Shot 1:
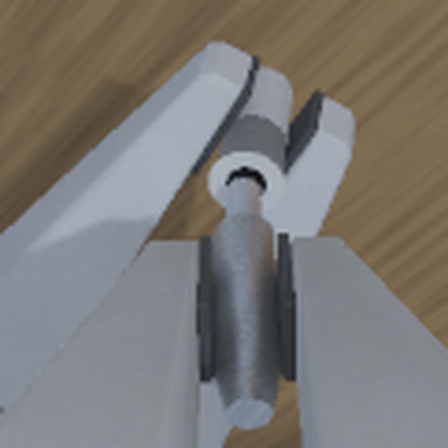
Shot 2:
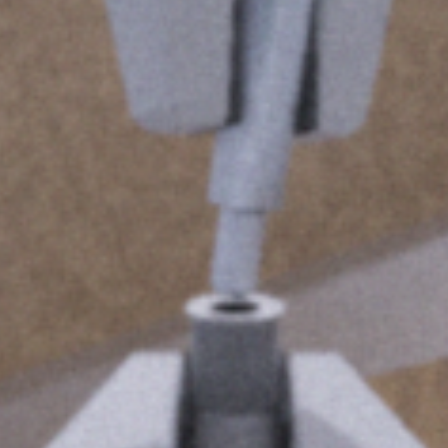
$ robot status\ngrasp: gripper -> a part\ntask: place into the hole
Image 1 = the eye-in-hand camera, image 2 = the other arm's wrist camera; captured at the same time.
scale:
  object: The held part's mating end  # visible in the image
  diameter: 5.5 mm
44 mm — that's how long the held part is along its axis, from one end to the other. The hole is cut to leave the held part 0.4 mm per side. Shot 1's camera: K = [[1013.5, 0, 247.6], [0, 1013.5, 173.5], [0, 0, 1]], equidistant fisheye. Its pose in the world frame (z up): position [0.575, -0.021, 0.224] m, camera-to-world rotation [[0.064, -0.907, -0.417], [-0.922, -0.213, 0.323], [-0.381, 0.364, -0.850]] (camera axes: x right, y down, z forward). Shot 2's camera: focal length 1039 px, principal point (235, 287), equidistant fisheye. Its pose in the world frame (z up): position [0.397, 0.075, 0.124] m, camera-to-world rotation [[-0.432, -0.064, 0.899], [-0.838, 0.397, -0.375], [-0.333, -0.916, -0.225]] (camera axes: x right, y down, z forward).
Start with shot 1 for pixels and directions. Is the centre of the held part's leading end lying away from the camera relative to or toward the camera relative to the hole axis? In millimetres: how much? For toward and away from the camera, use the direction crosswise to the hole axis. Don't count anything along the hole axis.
0.0 mm
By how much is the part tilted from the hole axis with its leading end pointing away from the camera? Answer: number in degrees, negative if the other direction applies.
-2
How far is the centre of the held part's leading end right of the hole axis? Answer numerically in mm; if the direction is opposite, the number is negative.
-0.4
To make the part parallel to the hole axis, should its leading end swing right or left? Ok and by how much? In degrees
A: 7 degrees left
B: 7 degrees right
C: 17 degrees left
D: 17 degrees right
B
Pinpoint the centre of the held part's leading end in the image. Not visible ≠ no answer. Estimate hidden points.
(243, 189)
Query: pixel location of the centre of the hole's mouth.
(246, 183)
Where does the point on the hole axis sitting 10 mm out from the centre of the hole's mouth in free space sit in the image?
(239, 222)
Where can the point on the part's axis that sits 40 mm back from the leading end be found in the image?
(248, 391)
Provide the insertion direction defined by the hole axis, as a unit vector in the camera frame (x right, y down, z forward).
[0.10, -0.55, 0.83]
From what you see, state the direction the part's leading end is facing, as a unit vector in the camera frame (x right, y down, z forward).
[-0.02, -0.60, 0.80]
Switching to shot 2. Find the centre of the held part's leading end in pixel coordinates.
(232, 293)
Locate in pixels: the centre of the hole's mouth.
(235, 307)
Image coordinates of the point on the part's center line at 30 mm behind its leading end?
(267, 40)
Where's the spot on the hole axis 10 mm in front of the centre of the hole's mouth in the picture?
(235, 224)
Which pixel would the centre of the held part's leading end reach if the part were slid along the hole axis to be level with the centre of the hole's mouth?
(232, 307)
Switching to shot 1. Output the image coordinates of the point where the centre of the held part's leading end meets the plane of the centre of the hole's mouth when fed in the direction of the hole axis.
(244, 183)
